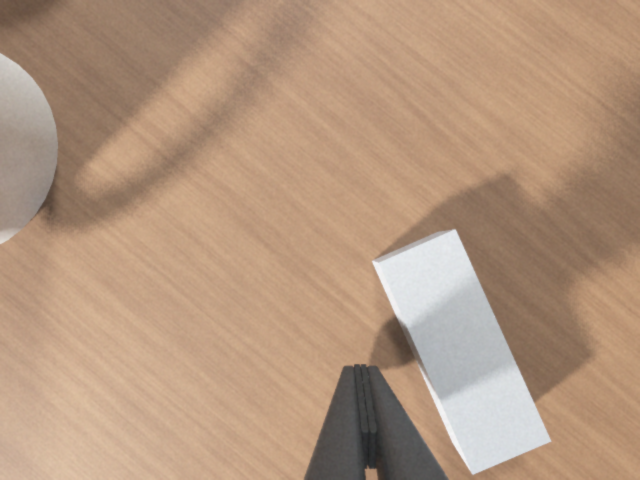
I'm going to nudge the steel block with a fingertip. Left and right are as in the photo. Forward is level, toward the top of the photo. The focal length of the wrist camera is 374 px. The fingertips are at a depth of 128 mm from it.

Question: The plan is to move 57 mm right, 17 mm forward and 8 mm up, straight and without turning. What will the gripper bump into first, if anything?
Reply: The steel block
